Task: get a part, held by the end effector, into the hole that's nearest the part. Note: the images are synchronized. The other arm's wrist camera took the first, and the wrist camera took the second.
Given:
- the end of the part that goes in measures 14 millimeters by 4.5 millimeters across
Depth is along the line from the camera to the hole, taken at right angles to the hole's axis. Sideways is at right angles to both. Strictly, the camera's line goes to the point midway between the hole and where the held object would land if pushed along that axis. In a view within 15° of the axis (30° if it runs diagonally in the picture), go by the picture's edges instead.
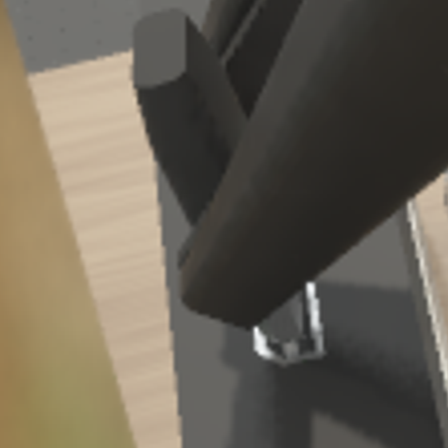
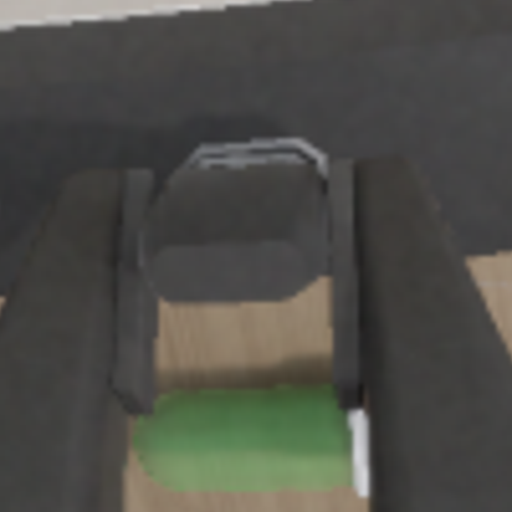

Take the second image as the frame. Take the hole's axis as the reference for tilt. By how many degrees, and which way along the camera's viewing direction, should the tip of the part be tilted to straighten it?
5.9° toward the camera
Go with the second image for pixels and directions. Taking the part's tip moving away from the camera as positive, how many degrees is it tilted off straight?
5.9°
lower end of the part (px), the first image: [281, 302]
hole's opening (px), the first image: [284, 311]
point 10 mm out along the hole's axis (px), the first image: [261, 241]
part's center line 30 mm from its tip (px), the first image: [174, 78]
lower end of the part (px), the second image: [251, 175]
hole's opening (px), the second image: [252, 171]
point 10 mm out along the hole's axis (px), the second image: [244, 203]
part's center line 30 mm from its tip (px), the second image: [230, 260]
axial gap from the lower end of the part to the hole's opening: 1 mm
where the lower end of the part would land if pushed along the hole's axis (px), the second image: [252, 171]
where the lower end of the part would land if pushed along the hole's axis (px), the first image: [284, 312]
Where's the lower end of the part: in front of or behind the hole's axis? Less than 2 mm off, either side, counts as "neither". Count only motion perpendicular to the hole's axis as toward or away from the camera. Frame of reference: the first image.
neither
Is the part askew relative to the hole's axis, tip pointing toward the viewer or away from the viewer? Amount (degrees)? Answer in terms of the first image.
toward, 2.5°
